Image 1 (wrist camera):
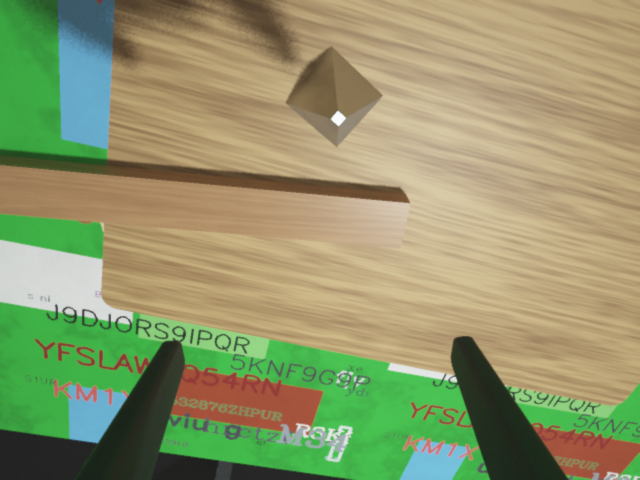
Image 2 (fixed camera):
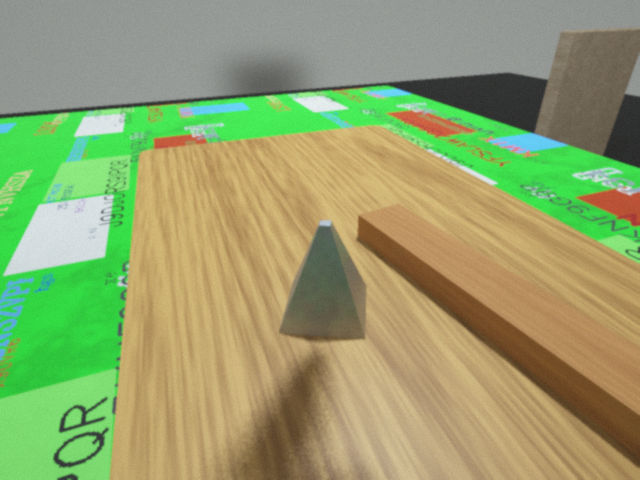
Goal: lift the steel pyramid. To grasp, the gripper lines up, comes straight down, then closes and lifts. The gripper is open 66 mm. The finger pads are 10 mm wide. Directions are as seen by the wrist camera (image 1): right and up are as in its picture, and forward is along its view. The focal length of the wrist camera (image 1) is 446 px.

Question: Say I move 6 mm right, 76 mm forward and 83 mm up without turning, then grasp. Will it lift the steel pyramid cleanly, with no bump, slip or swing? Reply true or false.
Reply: false

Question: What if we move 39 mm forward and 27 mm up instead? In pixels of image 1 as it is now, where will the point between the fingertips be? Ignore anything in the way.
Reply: [318, 240]

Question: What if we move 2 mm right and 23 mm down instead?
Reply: [326, 445]

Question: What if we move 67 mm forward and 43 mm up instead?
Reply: [318, 200]

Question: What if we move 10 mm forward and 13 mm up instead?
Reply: [318, 293]
